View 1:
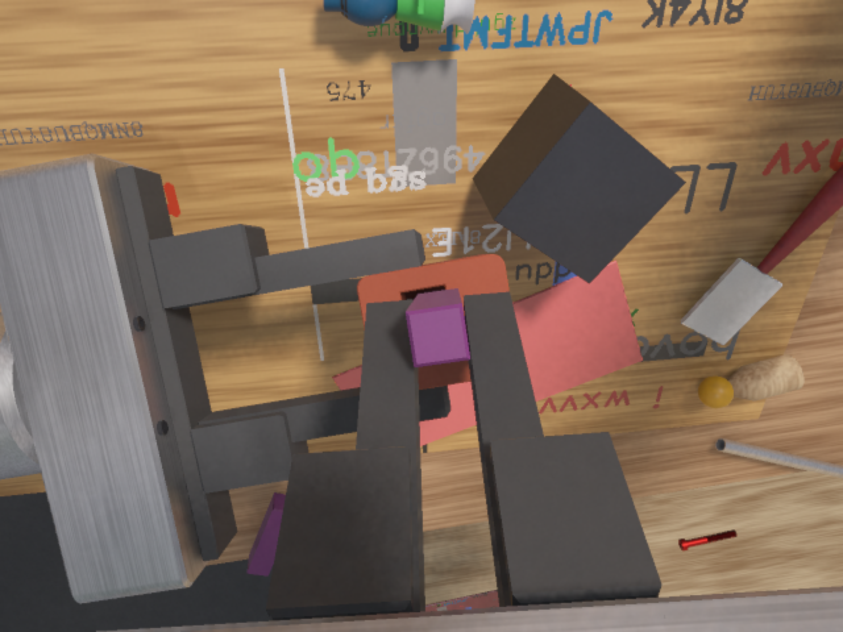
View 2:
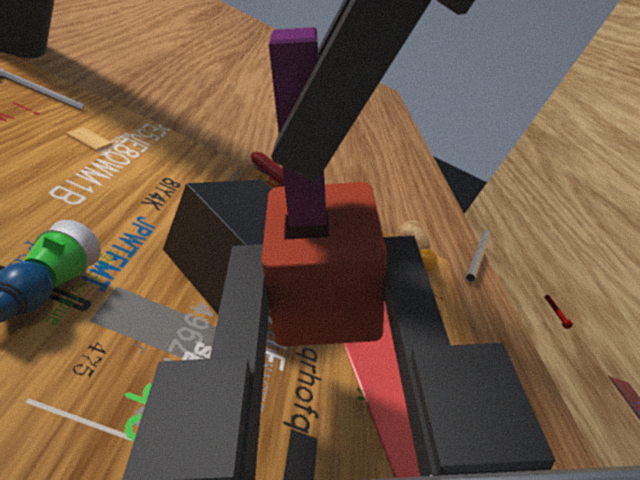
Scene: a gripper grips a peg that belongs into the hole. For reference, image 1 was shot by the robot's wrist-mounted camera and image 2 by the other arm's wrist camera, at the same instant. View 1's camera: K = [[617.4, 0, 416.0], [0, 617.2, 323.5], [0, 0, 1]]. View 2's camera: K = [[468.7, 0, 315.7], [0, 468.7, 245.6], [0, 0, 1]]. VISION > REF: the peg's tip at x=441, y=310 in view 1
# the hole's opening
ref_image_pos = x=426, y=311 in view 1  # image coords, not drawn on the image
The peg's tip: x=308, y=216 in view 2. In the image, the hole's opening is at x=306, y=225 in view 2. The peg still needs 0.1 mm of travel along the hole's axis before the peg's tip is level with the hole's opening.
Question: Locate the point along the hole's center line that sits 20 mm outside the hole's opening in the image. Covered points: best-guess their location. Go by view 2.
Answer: x=301, y=172
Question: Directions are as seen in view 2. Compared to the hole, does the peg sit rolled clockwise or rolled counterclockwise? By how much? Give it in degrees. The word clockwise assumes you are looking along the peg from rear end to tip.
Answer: Clockwise, 1 deg
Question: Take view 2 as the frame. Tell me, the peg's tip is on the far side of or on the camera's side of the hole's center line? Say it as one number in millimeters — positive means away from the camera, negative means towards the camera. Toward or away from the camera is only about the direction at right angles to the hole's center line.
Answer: +5
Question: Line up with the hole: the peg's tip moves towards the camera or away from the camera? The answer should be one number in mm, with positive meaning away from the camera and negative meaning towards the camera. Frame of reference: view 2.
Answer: -5
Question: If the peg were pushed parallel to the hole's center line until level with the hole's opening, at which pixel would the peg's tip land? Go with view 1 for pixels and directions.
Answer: x=441, y=310
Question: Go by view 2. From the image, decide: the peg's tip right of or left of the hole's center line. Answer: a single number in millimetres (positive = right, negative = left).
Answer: +1
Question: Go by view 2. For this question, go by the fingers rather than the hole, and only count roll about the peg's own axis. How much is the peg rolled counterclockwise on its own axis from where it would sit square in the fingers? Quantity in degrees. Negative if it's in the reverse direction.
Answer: +4
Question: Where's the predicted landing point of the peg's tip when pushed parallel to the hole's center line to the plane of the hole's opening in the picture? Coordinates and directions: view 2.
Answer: x=308, y=217
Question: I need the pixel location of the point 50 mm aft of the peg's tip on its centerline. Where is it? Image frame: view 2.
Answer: x=296, y=67
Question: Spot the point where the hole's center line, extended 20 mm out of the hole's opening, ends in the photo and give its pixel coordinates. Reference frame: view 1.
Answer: x=423, y=317
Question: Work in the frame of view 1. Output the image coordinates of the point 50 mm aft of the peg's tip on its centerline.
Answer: x=438, y=331
